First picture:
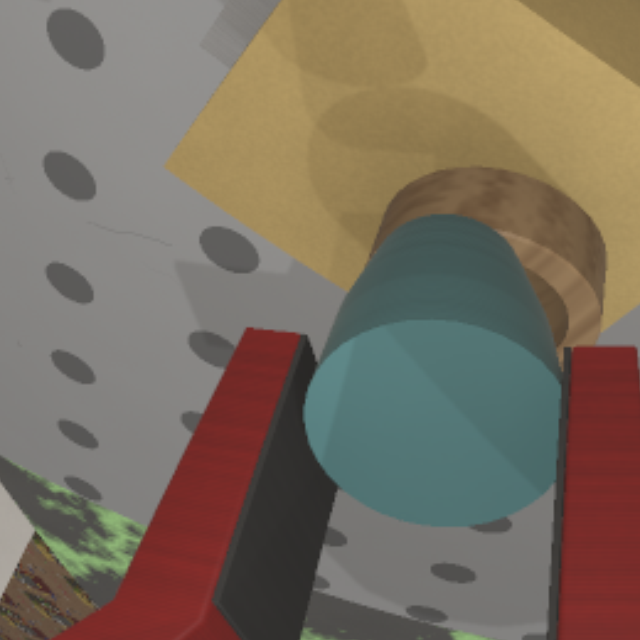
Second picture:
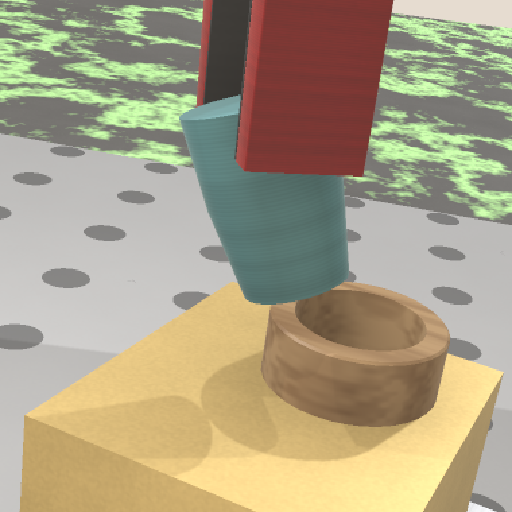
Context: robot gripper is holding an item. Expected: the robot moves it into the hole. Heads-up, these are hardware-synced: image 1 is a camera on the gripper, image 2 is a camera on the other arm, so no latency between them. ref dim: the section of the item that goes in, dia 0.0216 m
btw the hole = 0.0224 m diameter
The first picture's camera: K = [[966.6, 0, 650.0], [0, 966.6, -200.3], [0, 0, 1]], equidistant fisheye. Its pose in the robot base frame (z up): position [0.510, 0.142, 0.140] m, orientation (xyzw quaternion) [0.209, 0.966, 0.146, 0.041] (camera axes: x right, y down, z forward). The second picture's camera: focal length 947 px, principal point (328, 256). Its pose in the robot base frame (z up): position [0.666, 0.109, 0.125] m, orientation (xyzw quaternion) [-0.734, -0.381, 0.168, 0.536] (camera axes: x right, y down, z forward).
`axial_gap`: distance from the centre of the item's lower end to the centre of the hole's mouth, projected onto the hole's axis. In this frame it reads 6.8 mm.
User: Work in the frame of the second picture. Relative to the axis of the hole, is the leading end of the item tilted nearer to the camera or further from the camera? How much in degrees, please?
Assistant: 3 degrees nearer
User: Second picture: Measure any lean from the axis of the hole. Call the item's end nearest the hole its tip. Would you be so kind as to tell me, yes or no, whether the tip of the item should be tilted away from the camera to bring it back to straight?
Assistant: Yes
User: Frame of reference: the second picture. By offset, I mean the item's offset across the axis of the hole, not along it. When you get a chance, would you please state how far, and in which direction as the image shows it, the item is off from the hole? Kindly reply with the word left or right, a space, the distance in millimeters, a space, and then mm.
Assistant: left 11 mm
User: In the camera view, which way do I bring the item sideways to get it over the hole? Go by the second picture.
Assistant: To the right
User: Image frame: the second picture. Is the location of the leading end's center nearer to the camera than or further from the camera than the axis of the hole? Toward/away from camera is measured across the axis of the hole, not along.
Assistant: Nearer
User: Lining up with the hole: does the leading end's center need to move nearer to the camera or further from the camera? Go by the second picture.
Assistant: Further
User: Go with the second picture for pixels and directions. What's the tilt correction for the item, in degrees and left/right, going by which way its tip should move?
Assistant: 22° left
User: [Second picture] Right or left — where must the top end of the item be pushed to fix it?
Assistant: It must be pushed to the right.
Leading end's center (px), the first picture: (447, 282)
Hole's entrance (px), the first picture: (479, 313)
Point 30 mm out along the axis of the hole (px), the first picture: (437, 511)
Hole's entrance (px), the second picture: (360, 318)
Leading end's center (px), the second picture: (296, 283)
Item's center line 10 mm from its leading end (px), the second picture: (282, 223)
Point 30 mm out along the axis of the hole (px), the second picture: (394, 146)
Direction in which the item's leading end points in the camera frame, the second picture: [0.21, 0.93, 0.29]
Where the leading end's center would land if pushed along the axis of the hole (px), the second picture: (290, 320)
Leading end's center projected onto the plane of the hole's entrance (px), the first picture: (458, 242)
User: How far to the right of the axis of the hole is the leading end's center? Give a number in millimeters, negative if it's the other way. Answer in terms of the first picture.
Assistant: -4
